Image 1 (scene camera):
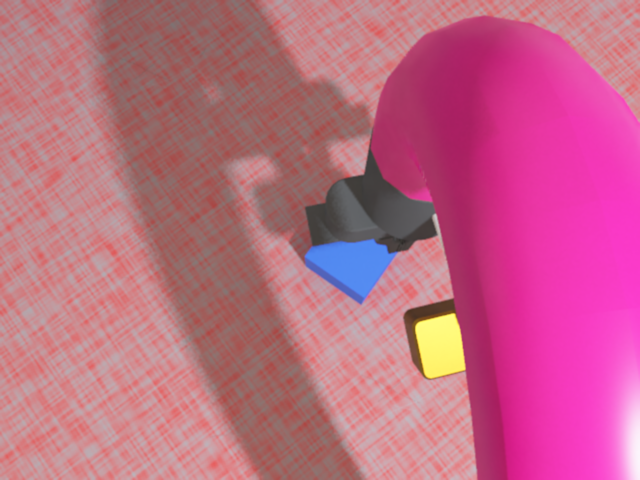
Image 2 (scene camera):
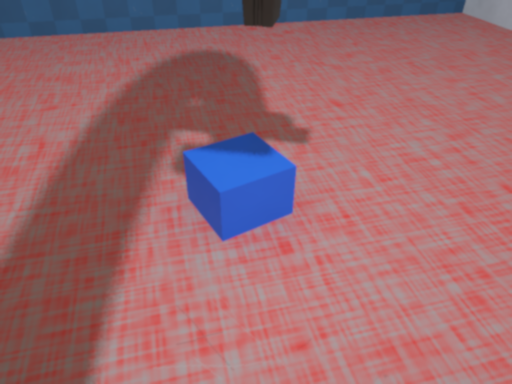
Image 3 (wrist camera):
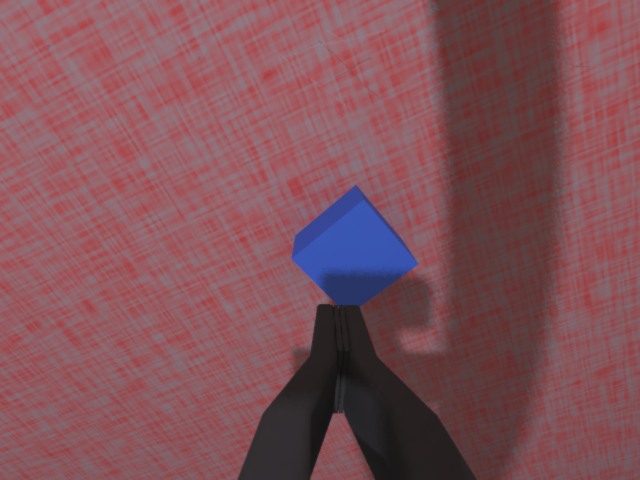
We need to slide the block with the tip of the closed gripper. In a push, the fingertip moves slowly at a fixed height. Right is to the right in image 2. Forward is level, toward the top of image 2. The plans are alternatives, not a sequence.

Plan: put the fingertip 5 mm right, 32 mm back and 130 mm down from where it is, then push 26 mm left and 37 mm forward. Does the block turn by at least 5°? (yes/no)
yes

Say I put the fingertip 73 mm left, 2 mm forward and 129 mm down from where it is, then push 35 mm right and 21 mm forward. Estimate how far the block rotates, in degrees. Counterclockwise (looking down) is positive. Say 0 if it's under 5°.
-23

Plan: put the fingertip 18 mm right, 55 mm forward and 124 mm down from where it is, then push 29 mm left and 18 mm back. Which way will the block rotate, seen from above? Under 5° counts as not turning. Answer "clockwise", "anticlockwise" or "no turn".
anticlockwise

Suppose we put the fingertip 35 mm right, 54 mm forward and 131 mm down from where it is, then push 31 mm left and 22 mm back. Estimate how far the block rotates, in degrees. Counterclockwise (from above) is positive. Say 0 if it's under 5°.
0

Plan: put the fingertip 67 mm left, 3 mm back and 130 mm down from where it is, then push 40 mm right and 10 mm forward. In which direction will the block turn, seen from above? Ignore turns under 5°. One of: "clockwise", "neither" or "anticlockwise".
anticlockwise

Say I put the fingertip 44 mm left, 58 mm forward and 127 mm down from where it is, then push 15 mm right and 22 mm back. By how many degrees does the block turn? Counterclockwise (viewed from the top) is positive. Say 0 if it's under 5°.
0

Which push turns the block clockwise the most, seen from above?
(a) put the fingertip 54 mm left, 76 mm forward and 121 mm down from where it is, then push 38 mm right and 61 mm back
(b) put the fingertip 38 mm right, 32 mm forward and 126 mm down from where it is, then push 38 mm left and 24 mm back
(b)

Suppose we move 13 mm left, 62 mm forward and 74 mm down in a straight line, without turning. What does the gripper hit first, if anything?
Nothing

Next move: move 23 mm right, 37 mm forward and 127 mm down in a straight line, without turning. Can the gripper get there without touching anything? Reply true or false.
false
